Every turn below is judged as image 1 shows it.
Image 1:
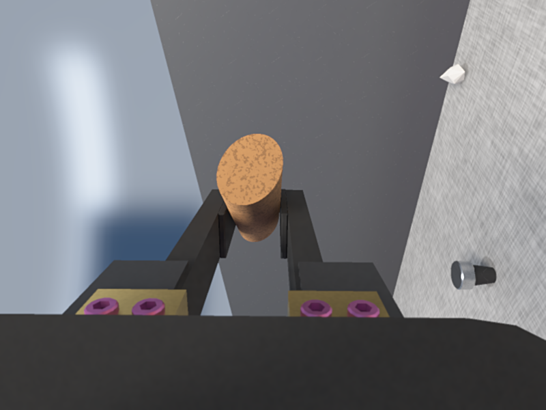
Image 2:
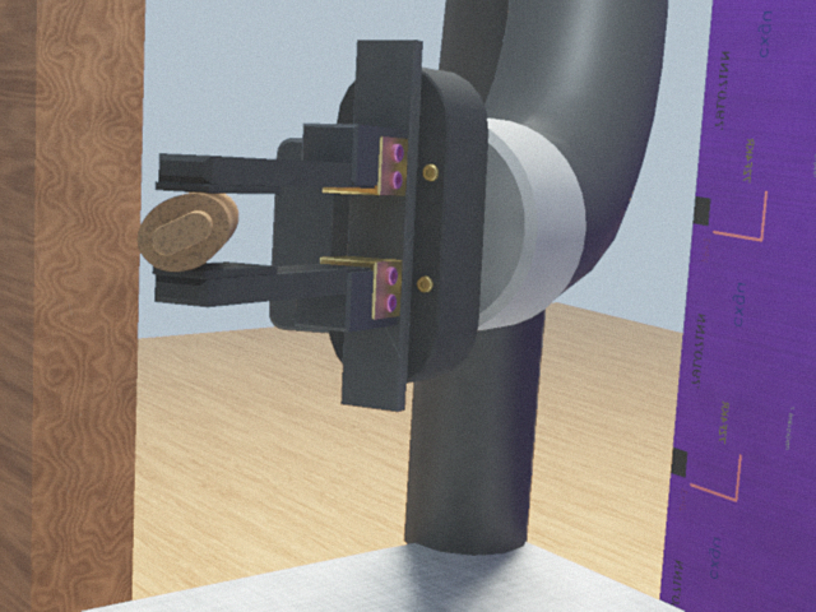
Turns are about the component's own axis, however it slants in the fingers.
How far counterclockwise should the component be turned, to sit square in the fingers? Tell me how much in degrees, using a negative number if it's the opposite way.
27.5
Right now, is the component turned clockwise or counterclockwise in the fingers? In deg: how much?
27.5° clockwise
